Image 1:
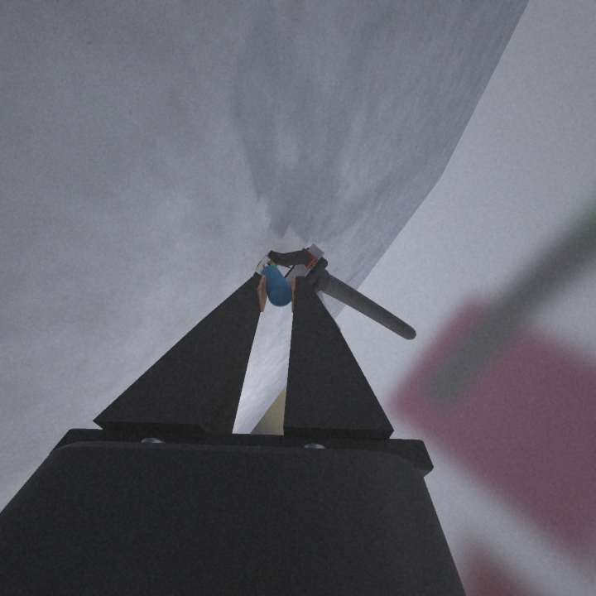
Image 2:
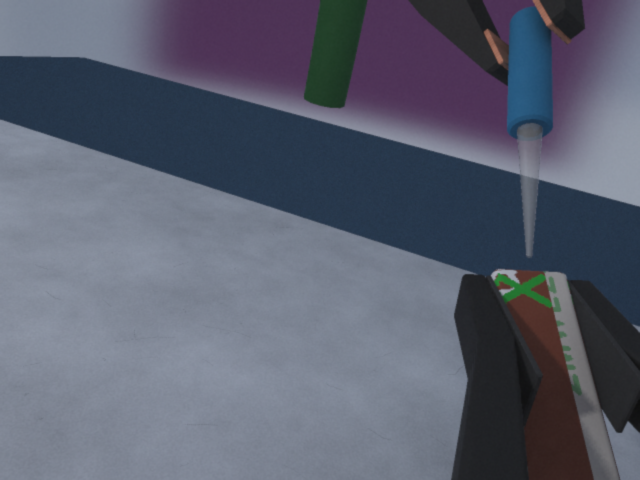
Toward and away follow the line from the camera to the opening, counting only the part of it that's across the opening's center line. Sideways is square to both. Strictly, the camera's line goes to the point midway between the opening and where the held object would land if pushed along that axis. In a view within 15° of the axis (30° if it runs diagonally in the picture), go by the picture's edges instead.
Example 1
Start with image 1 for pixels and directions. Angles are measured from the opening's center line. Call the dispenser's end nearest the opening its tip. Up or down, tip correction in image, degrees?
Down 1.8°
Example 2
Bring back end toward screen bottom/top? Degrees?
Toward screen top, 1.8°
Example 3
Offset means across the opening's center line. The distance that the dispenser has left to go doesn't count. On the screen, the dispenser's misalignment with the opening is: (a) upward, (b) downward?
(a) upward
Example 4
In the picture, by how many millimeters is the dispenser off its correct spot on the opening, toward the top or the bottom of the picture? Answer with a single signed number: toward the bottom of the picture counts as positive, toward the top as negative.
-6 mm
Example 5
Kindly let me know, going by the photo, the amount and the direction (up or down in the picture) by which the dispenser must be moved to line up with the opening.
Down, 6 mm
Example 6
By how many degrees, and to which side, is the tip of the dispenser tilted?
12.9° to the left
